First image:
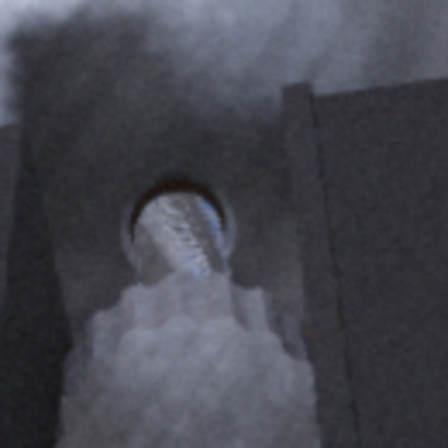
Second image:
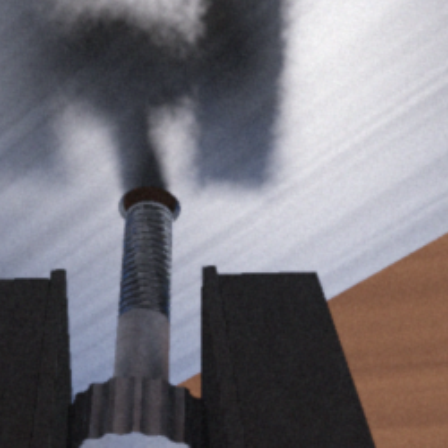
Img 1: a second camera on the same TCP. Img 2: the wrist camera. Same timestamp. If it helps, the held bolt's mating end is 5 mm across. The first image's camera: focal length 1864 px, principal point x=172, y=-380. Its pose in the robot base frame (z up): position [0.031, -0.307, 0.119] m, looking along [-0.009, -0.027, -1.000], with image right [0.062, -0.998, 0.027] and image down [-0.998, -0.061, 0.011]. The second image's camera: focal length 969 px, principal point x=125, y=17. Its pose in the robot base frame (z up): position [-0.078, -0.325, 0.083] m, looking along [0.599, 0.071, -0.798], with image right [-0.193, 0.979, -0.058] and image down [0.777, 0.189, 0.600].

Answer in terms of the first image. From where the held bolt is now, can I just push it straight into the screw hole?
Yes. It's lined up and straight, so guide it straight in.
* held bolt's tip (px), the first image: x=178, y=234
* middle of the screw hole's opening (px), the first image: x=178, y=229
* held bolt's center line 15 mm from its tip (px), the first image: x=188, y=343
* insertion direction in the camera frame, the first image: [-0.03, -0.01, 1.00]
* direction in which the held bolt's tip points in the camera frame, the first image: [-0.03, -0.01, 1.00]
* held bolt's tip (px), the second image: x=149, y=216
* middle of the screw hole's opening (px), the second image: x=149, y=208
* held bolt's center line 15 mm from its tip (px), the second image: x=142, y=344
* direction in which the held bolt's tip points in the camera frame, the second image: [0.06, -0.60, 0.80]
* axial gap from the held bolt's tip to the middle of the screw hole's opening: 1.0 mm
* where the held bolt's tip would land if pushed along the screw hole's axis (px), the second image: x=149, y=208
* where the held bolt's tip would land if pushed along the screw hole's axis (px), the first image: x=178, y=228
